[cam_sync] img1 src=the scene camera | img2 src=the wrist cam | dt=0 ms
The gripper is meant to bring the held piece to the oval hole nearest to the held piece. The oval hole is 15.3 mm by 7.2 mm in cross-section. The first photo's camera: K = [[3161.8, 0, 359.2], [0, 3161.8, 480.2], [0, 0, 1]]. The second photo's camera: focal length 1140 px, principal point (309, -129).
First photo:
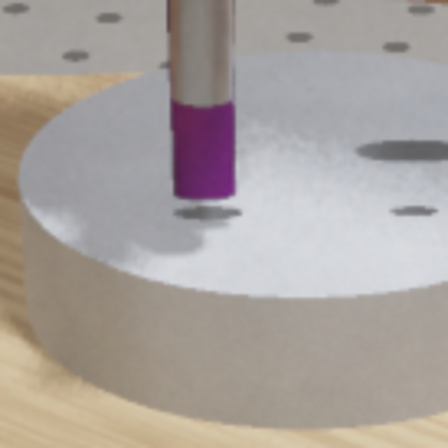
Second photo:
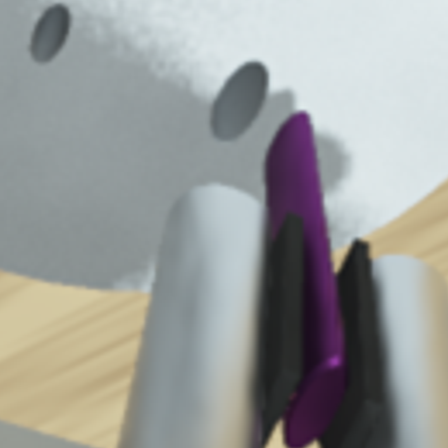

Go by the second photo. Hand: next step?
Shift the held piece 7.0 mm left and 3.6 mm towards the camera. Then push it straight in.

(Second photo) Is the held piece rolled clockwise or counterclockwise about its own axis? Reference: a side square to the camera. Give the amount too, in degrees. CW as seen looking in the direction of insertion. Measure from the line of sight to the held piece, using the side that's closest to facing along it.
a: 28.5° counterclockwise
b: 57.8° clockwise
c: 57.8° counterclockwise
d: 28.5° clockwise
d
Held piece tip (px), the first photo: (204, 196)
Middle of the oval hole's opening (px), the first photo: (207, 212)
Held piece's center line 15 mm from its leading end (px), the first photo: (203, 132)
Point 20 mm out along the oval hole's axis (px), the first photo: (204, 127)
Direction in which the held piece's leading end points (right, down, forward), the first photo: [0.00, 0.86, 0.51]
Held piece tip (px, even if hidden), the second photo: (287, 145)
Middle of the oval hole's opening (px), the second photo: (239, 102)
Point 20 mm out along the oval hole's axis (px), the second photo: (241, 175)
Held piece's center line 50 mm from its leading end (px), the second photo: (314, 390)
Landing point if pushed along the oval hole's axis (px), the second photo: (285, 119)
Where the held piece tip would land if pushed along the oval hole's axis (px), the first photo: (205, 227)

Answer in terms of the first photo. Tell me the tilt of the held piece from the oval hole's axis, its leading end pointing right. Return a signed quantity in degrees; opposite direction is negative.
-0.2

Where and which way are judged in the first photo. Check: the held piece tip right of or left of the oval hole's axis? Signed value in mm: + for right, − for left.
-0.5
